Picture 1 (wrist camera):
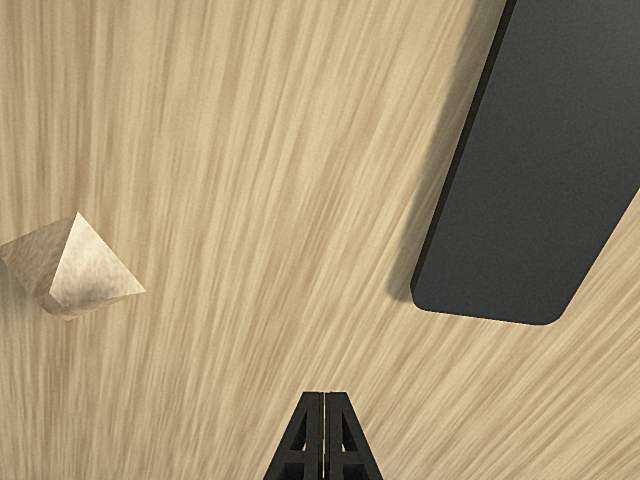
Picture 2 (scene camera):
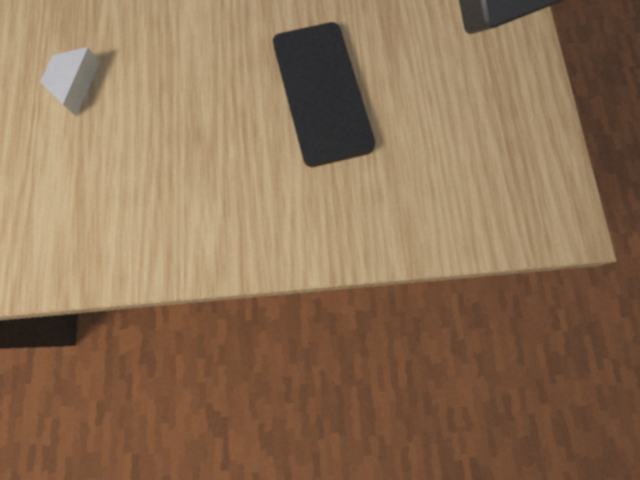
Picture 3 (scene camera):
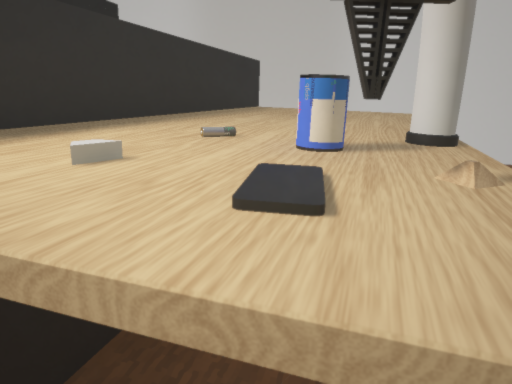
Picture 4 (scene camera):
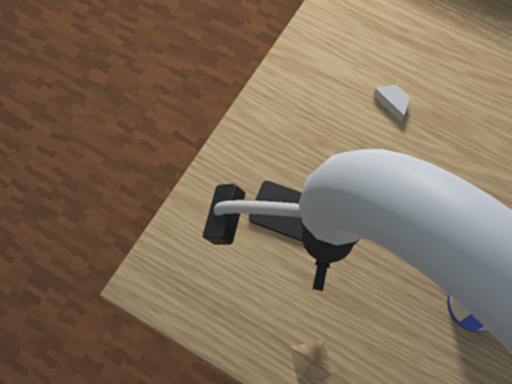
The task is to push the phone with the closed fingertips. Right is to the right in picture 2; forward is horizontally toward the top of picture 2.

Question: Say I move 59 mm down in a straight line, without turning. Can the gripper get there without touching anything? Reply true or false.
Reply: true
